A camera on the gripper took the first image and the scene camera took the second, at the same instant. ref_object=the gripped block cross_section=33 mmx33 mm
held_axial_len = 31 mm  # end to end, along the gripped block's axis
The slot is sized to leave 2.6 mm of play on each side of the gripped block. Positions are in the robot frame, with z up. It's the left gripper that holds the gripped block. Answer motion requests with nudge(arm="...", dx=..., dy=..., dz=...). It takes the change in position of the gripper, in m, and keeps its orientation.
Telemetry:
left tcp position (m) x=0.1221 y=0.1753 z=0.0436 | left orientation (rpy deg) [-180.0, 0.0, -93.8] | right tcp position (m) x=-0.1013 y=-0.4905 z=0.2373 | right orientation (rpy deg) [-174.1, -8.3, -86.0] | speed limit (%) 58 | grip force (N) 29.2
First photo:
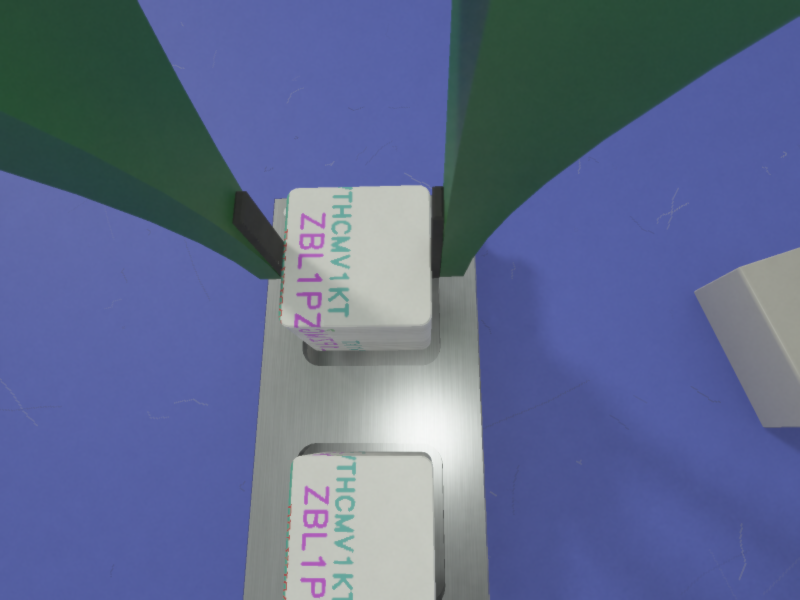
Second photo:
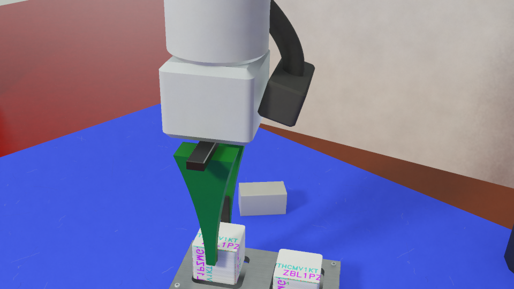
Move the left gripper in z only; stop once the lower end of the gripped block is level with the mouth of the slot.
nudge(arm="left", dx=0.0000, dy=0.0000, dz=-0.0012)
